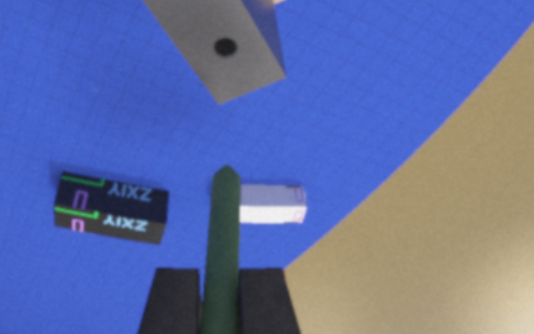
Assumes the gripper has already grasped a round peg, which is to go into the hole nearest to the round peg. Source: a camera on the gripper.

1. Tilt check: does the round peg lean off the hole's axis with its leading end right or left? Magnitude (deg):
right, 2°
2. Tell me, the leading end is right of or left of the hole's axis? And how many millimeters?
0.0 mm
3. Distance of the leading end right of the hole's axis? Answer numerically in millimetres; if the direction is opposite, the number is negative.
0.0
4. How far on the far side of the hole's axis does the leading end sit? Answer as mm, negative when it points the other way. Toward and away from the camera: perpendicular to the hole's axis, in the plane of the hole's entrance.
-0.1
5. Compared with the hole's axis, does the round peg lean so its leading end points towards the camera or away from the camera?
away
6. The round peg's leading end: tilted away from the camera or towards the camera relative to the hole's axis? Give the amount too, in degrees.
away, 8°
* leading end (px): [227, 167]
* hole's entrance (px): [225, 48]
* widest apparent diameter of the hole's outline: 23 px
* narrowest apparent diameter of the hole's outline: 18 px
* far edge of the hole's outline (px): [225, 57]
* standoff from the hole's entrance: 41.6 mm
